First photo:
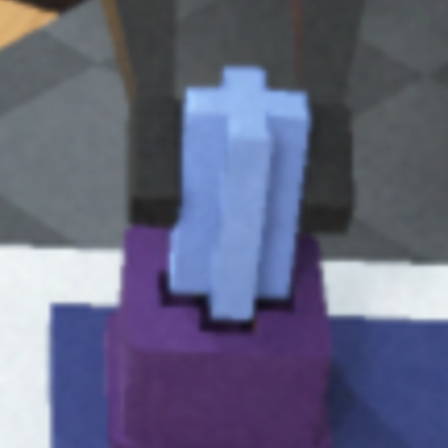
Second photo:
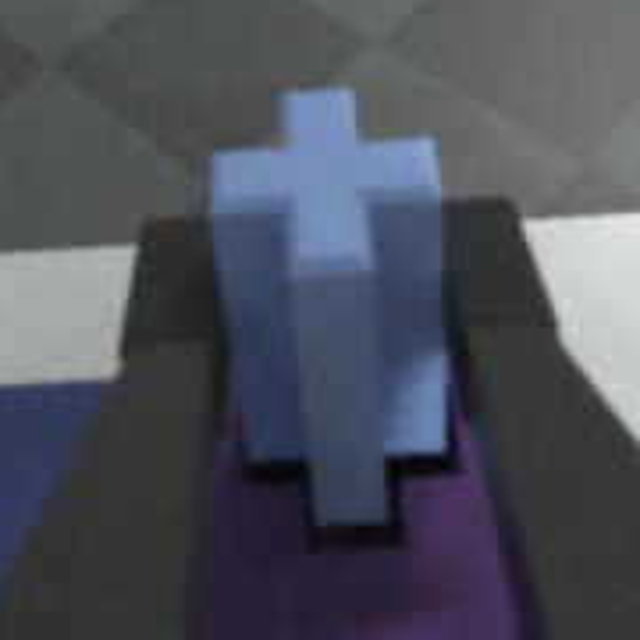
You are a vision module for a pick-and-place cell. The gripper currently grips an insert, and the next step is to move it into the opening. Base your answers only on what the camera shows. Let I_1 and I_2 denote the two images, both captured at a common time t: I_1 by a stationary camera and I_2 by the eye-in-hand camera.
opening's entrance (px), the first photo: (226, 290)
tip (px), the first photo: (227, 286)
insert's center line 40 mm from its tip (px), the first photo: (247, 109)
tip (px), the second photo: (343, 428)
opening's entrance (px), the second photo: (346, 433)
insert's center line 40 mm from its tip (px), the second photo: (323, 185)
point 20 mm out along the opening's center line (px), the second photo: (337, 322)
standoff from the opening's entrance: 0.0010 m
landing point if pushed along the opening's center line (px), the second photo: (344, 433)
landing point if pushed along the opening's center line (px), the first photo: (227, 290)

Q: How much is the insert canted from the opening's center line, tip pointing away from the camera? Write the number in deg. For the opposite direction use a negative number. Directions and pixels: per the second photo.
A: 0.2

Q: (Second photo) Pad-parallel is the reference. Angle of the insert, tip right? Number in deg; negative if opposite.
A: 0.0
